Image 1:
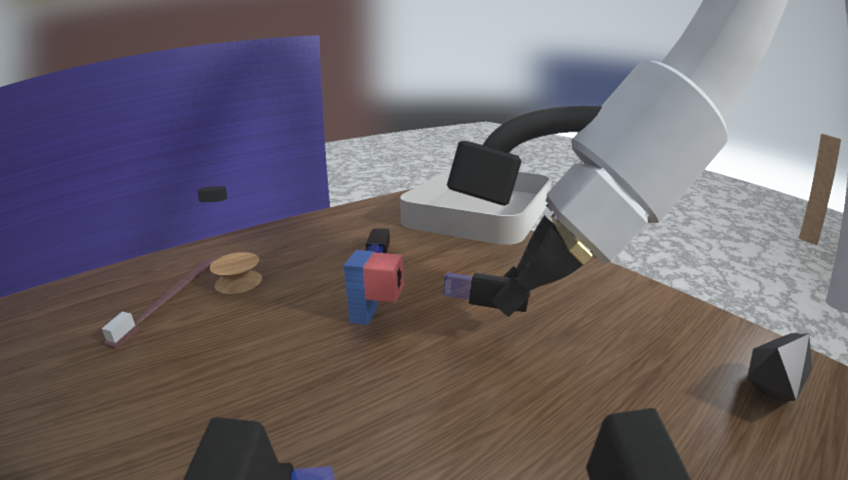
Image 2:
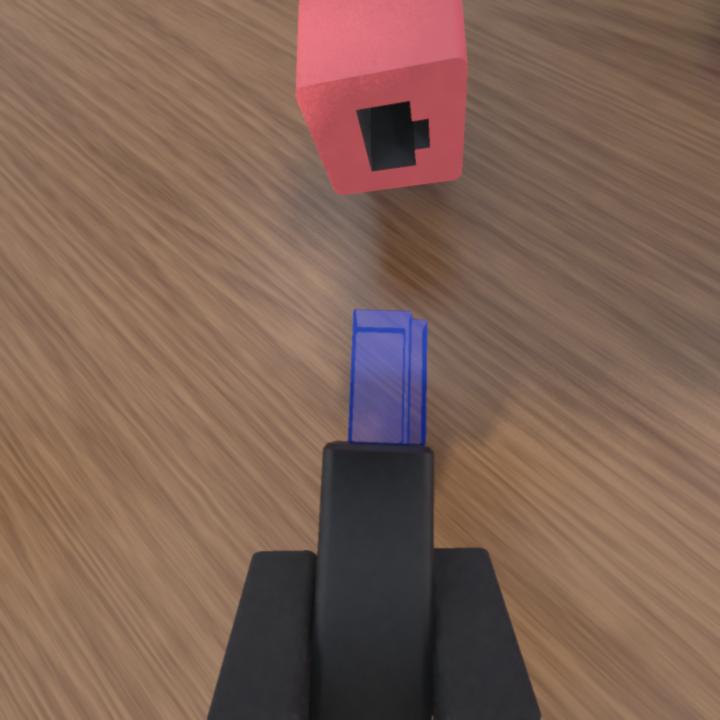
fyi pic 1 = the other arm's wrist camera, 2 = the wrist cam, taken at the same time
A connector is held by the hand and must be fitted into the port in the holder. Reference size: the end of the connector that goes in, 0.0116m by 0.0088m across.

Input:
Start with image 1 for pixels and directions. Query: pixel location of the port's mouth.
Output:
(398, 278)

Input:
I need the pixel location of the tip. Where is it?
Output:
(445, 283)

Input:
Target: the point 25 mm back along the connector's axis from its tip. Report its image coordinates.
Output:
(489, 290)

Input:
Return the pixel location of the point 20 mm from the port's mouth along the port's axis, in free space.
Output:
(433, 281)

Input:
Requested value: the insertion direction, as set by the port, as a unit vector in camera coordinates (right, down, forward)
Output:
[-0.98, -0.06, 0.18]

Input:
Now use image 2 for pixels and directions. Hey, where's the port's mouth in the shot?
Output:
(388, 140)

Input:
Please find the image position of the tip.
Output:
(381, 322)

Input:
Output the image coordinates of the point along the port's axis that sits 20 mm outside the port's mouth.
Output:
(392, 271)

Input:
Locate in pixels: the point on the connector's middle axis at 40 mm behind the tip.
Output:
(370, 675)

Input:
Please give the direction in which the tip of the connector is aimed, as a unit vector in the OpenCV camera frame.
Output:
[0.04, -0.98, 0.17]

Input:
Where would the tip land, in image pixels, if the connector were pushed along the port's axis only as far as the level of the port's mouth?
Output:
(377, 143)

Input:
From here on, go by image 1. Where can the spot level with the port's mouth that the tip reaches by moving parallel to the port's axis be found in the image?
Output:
(398, 280)

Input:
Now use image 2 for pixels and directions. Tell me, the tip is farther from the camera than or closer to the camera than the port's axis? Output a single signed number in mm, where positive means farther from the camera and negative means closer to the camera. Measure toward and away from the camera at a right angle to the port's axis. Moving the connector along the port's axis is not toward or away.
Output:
0

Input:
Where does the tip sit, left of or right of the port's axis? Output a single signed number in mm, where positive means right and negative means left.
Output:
-2

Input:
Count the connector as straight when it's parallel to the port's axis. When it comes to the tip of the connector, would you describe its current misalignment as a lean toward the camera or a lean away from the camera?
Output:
Toward

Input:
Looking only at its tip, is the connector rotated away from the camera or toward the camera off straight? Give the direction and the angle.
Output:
Toward the camera, 4°

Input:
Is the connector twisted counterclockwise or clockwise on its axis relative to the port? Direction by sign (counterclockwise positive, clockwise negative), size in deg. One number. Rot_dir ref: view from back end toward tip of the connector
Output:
-10

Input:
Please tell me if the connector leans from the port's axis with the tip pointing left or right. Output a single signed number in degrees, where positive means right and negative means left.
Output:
3

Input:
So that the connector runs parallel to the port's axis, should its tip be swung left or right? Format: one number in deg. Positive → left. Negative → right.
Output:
3
